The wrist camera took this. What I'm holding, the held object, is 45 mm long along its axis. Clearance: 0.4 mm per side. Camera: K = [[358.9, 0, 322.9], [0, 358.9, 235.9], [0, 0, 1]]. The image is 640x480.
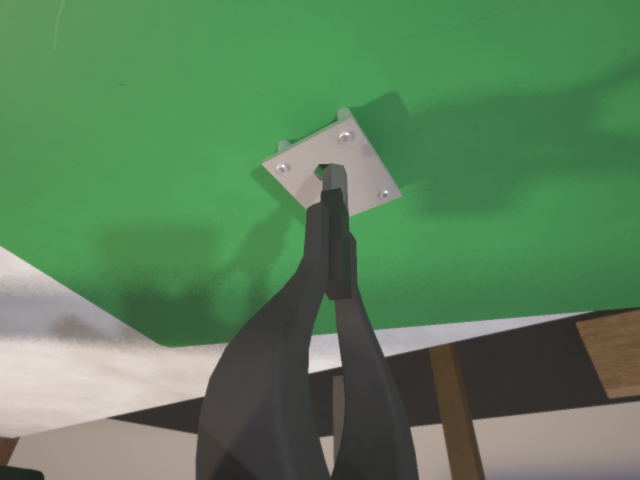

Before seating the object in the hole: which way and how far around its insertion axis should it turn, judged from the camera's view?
counterclockwise 16°
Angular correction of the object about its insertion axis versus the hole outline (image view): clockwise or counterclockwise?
counterclockwise
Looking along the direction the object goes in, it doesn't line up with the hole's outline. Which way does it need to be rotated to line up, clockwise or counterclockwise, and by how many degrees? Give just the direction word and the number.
counterclockwise 16
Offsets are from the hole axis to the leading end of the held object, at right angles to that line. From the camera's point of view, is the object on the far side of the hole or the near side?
The near side
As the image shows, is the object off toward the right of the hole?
Yes
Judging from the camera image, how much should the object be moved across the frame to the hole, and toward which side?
3 mm toward the left
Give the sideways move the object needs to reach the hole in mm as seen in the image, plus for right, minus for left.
-3 mm
